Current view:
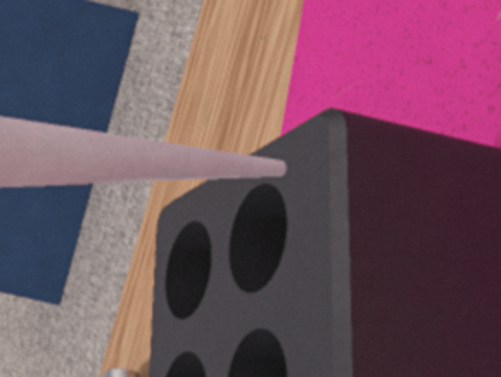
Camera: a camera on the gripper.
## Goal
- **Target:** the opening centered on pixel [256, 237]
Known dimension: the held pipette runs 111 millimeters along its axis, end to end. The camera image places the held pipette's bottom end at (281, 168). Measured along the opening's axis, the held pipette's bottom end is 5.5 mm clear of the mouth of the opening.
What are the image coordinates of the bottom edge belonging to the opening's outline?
(245, 292)
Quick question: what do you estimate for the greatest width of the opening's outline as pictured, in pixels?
111
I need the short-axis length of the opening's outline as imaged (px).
56
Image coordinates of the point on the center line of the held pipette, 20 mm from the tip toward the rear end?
(130, 159)
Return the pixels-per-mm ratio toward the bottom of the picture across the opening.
7.5
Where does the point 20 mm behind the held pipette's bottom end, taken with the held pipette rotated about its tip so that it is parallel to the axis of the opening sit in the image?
(126, 131)
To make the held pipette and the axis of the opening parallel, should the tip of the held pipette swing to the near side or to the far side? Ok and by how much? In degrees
7 deg to the near side
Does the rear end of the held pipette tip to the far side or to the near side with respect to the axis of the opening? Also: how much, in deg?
7 deg to the near side
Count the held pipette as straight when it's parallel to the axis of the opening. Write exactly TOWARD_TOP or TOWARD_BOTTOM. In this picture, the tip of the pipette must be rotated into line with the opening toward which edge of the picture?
TOWARD_BOTTOM
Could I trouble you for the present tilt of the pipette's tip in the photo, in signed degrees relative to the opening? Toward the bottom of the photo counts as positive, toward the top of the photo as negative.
-9°
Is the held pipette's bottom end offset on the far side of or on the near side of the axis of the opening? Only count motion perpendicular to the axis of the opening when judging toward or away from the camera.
Near side
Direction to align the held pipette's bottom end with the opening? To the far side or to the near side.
Far side
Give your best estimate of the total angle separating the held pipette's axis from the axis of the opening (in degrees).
11
